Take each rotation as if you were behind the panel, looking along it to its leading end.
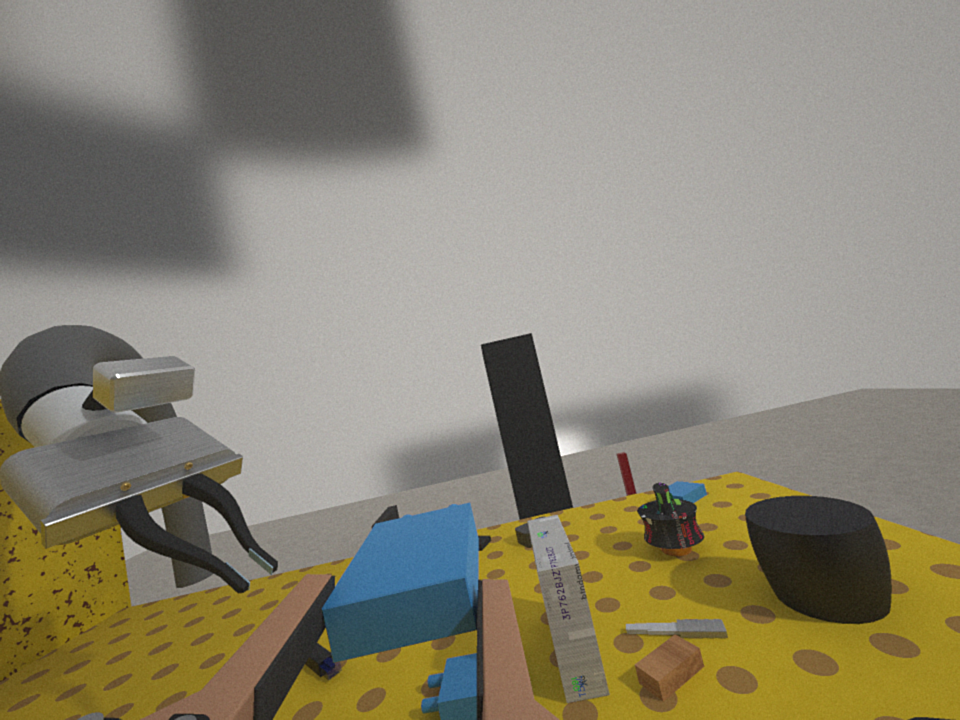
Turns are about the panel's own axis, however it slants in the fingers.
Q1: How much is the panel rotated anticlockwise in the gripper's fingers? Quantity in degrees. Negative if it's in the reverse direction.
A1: +14
